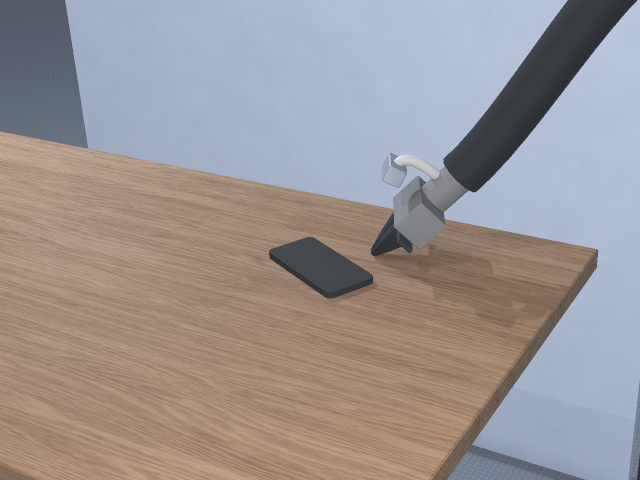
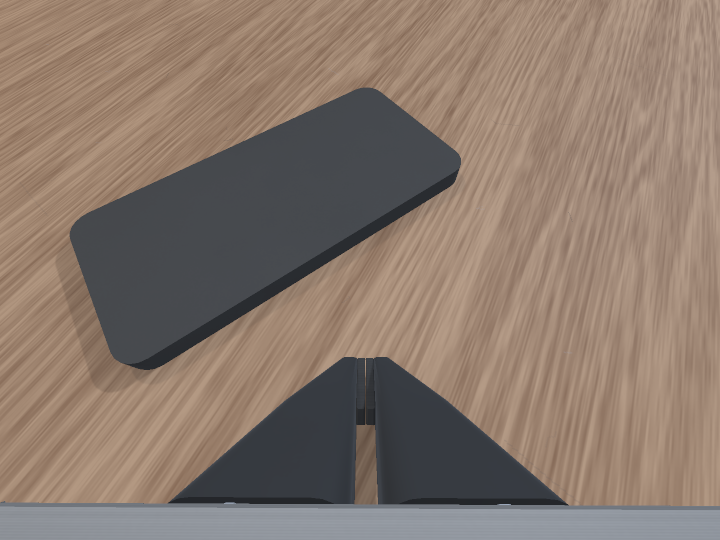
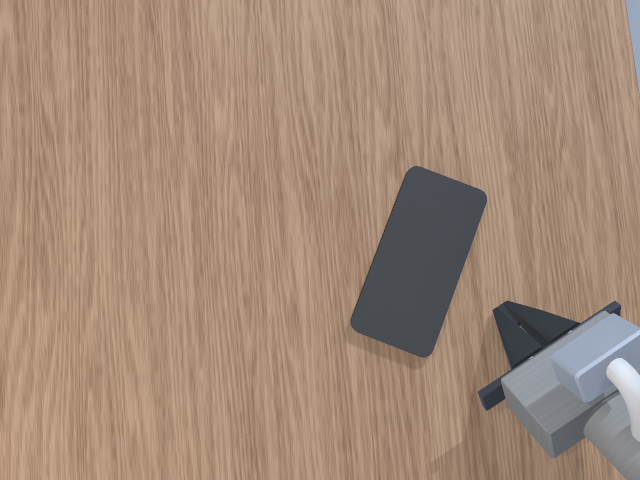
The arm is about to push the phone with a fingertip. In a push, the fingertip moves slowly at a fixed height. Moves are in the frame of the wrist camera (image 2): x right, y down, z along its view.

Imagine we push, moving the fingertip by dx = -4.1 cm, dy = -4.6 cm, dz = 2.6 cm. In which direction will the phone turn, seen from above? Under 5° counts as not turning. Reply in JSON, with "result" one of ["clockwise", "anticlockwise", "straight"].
{"result": "clockwise"}

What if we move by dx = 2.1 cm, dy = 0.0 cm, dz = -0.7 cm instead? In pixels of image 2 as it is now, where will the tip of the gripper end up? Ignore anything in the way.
[437, 372]

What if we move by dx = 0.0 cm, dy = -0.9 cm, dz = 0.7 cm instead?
[365, 331]

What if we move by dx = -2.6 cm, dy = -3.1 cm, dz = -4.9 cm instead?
[211, 265]
